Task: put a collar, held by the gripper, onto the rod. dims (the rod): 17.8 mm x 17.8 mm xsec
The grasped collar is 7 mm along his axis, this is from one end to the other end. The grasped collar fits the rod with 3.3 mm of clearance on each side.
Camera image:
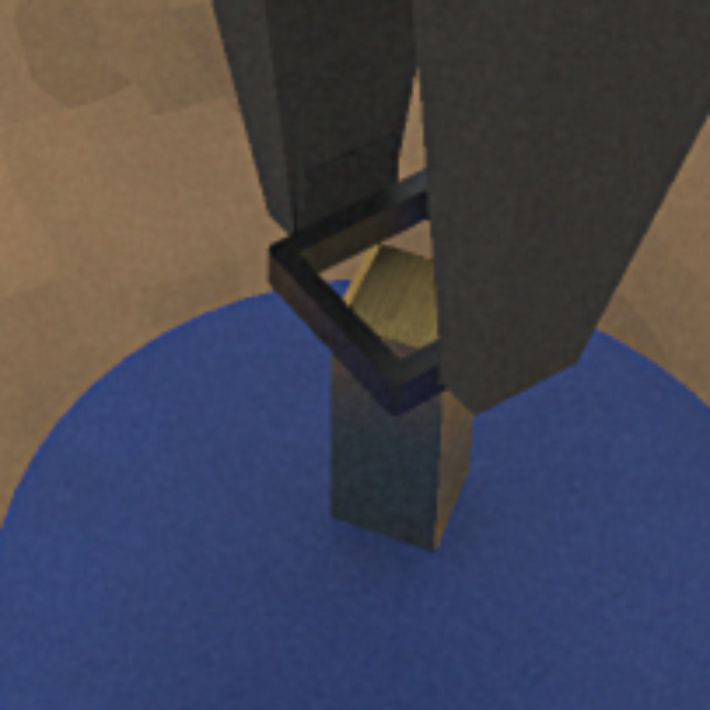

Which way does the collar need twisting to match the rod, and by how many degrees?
Counterclockwise, 33°

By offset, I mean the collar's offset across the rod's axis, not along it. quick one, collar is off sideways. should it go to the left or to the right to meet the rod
to the left

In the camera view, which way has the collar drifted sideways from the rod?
To the right

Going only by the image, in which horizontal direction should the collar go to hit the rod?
Leftward

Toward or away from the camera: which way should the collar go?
Away from the camera

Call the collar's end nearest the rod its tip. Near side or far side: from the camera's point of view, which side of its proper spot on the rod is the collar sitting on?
Near side

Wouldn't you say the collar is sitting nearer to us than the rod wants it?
Yes
